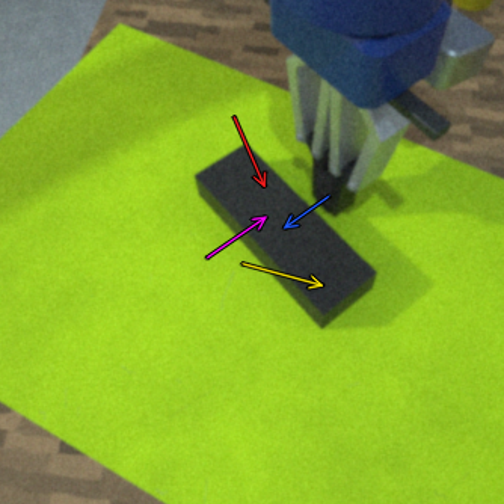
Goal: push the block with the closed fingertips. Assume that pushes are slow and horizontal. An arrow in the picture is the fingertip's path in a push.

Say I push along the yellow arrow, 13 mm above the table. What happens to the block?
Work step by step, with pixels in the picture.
The push goes from (242, 263) to (321, 285).
In the picture, it goes mostly right.
The center of mass is at (281, 230).
The push's line passes below the center of mass.
Pushing right, below the center of mass, turns it counterclockwise.
Answer: It slides, and turns counterclockwise by about 15° (seen from above).
